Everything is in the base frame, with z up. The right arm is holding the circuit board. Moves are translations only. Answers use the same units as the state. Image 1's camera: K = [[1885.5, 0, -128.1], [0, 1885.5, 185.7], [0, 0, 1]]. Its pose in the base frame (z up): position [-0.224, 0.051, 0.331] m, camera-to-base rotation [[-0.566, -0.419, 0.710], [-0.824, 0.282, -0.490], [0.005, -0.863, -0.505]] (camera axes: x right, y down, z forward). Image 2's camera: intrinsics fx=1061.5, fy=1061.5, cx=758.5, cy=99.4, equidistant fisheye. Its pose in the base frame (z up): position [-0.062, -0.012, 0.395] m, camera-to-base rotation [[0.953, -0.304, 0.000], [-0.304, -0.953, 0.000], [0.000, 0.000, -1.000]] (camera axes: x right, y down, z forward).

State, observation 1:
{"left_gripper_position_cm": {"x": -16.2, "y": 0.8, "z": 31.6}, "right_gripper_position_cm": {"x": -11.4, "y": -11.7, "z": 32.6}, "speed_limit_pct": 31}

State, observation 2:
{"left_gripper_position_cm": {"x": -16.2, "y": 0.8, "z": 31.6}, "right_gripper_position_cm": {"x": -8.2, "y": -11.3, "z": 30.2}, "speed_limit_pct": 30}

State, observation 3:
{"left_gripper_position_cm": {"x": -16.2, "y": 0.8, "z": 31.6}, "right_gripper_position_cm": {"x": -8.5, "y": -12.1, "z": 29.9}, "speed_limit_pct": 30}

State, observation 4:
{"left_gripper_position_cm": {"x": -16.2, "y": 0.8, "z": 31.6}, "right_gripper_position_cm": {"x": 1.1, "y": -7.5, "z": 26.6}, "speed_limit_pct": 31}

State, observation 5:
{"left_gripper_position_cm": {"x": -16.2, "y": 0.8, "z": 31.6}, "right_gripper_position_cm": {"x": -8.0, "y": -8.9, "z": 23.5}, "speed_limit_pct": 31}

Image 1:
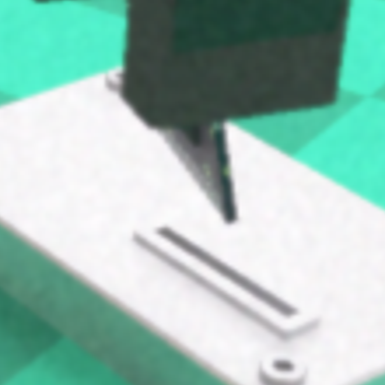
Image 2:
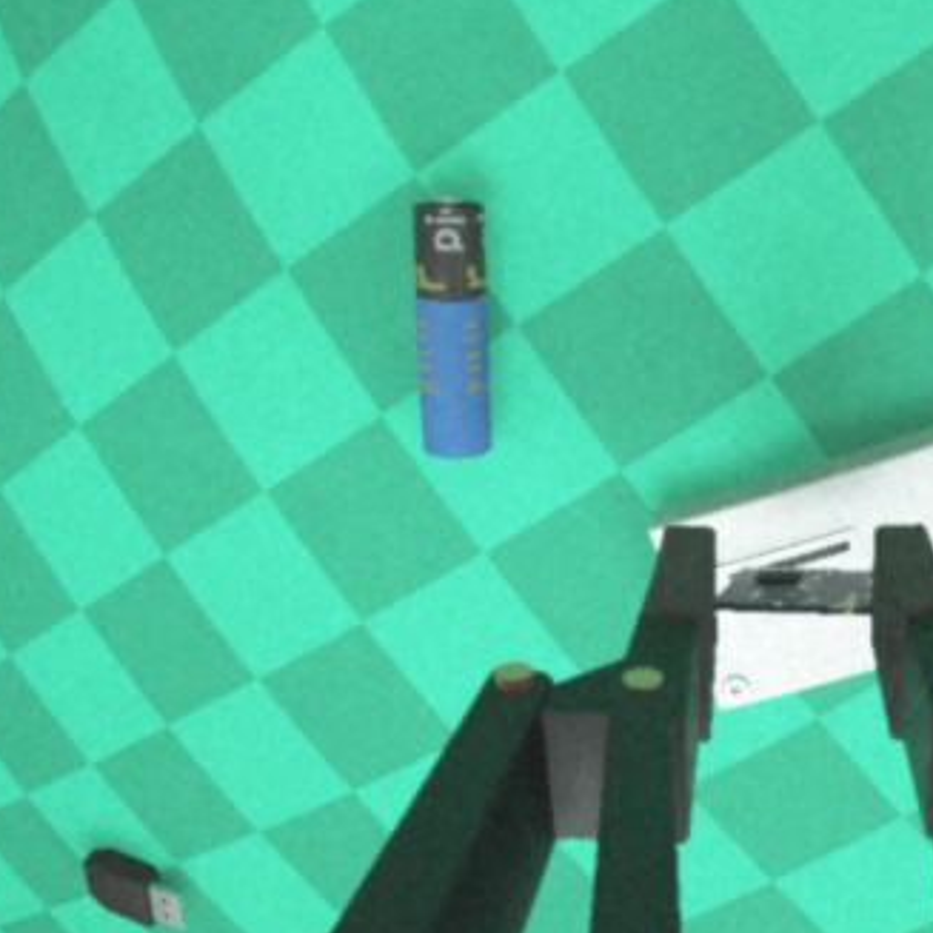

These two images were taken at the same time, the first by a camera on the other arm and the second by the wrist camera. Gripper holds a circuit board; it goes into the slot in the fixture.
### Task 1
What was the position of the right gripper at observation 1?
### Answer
{"x": -11.4, "y": -11.7, "z": 32.6}
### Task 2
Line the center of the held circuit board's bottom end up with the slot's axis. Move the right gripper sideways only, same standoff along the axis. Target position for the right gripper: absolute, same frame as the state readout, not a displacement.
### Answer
{"x": -8.4, "y": -9.3, "z": 23.5}
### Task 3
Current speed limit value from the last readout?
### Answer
31%
